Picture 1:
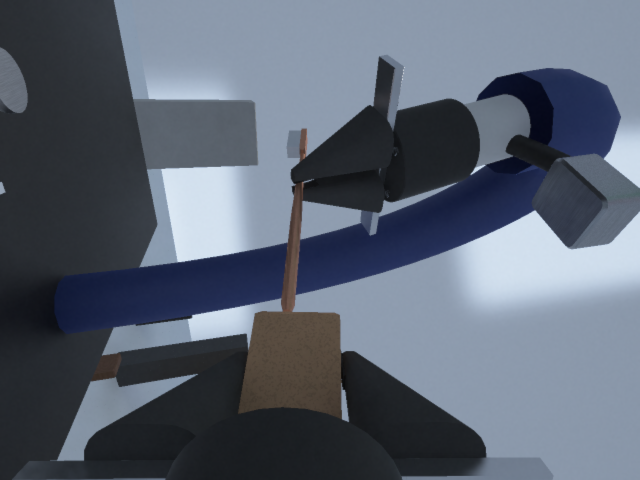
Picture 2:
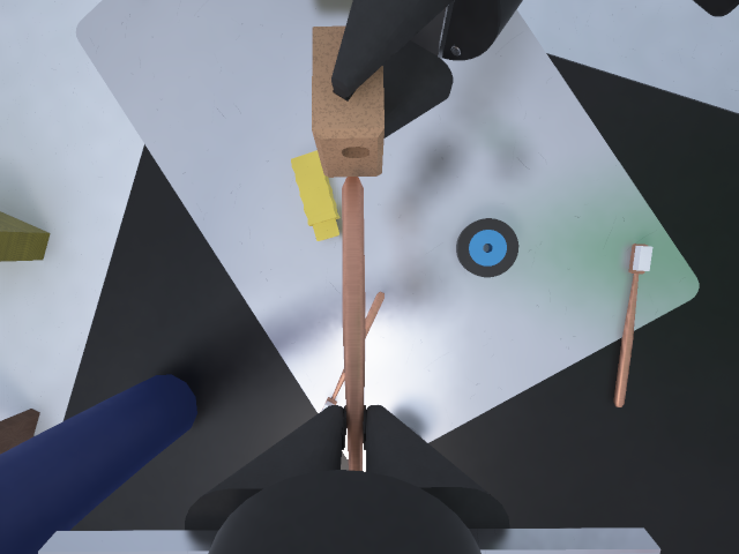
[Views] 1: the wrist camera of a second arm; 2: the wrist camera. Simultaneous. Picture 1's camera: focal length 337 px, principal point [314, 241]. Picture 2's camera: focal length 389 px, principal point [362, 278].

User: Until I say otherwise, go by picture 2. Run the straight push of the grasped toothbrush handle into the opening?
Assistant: Not yet. Move the grasped toothbrush handle 1.4 mm to the right and 11.4 mm nearer to the camera. Then guide it straight in.

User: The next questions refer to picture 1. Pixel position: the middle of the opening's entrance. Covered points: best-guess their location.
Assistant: [311, 321]

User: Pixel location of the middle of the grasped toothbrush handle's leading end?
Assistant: [287, 312]

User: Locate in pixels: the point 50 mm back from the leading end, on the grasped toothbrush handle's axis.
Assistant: [294, 231]

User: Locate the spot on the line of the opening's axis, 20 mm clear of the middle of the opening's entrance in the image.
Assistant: [312, 283]

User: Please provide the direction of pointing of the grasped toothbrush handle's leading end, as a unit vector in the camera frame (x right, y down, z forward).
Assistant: [-0.04, 0.76, -0.65]

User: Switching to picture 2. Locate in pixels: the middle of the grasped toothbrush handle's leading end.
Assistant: [352, 178]

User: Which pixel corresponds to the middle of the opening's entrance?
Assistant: [355, 152]

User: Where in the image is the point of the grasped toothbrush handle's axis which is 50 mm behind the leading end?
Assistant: [353, 303]

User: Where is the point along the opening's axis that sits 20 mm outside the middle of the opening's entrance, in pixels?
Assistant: [356, 203]

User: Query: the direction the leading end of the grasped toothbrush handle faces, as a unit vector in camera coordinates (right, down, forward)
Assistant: [-0.01, -0.98, 0.18]

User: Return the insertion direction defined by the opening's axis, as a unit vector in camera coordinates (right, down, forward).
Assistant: [-0.01, -0.98, 0.18]

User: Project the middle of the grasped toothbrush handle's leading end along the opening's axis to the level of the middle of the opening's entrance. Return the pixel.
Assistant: [352, 166]

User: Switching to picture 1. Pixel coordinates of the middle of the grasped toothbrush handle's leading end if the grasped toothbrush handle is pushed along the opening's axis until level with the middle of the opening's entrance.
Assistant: [286, 322]

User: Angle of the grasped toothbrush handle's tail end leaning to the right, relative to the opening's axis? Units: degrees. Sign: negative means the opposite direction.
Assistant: 0
